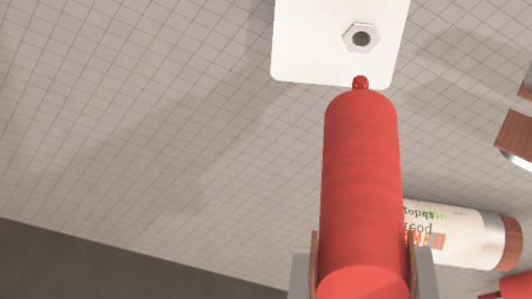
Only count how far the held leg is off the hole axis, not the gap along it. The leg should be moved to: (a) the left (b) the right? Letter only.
b
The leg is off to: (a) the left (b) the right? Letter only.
a
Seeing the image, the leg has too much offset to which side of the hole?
The left
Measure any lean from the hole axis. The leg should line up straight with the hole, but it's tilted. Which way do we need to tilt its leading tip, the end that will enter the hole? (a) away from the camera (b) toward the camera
b
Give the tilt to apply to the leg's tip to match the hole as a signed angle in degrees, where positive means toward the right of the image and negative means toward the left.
-2°
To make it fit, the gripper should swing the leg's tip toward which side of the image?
Left
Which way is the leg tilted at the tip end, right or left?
Right
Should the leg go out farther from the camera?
No
